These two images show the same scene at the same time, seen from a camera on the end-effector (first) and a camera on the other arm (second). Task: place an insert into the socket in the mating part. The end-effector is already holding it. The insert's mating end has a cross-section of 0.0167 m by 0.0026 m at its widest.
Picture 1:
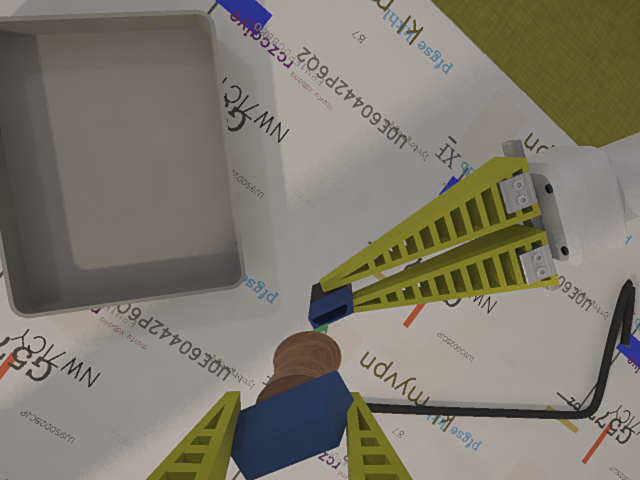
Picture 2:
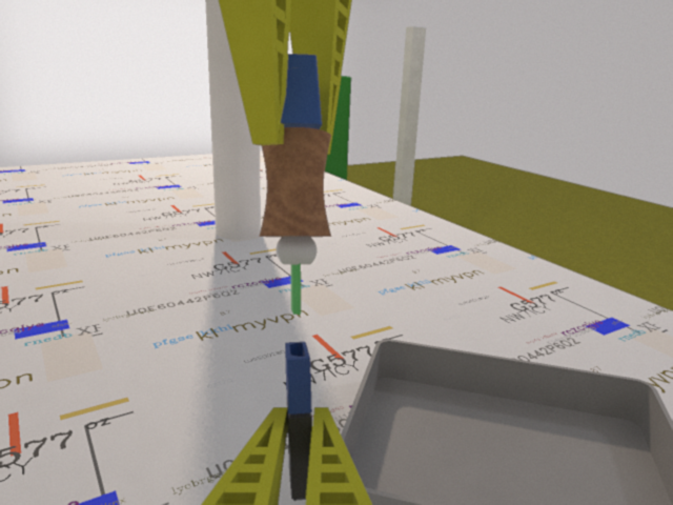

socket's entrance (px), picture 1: (331, 315)
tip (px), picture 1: (313, 332)
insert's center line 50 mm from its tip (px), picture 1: (299, 391)
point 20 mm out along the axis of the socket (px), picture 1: (330, 333)
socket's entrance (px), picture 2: (296, 349)
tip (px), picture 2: (295, 312)
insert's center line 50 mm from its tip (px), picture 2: (295, 167)
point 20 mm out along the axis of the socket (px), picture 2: (295, 289)
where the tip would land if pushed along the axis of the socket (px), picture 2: (296, 343)
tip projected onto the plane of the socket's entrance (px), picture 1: (314, 322)

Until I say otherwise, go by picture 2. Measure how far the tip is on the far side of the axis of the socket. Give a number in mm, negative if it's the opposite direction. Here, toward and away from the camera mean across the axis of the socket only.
8.6

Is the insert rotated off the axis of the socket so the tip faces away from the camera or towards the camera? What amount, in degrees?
towards, 4°

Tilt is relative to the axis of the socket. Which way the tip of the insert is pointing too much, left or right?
It points too much to the left.

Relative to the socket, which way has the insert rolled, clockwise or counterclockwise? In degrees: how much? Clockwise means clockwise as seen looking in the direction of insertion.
counterclockwise, 1°

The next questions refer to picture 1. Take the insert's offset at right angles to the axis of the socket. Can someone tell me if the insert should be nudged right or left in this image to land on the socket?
It should be nudged right.

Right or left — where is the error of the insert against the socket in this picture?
Left
